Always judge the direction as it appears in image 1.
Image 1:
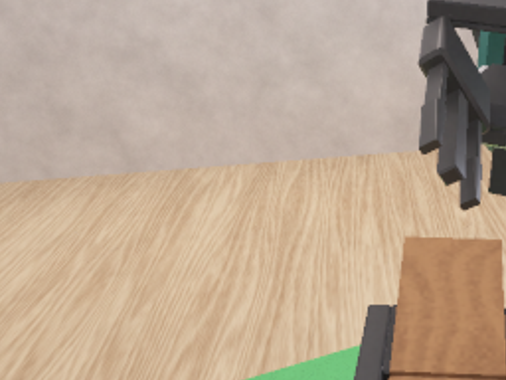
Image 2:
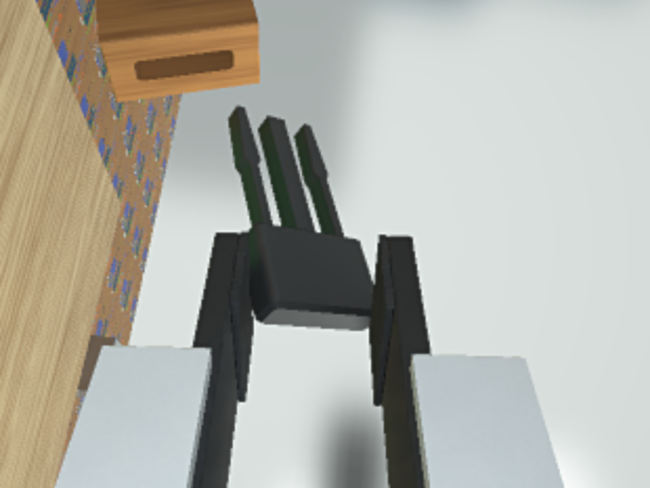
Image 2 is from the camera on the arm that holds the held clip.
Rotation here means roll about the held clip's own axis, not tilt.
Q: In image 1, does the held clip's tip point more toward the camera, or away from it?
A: Toward
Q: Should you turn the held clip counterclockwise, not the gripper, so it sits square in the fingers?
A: No
